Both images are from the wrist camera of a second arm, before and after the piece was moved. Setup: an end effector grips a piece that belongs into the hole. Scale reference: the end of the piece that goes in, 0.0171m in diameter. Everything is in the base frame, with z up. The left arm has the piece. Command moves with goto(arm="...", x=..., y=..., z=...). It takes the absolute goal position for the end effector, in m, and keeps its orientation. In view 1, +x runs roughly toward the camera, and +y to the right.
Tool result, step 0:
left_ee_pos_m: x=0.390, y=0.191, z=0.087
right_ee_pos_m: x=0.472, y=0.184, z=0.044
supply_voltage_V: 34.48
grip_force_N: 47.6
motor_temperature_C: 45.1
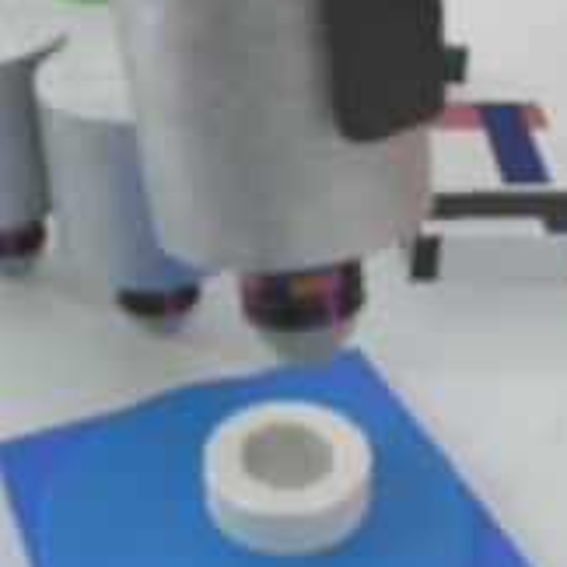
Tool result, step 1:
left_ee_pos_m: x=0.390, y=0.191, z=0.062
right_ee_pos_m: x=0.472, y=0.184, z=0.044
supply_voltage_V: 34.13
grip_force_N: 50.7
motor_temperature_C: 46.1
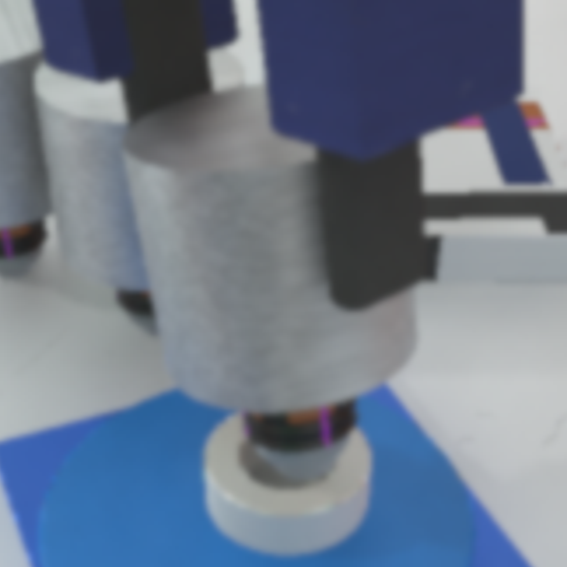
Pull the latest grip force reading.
50.7 N
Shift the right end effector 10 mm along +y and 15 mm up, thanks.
goto(arm="right", x=0.472, y=0.194, z=0.059)
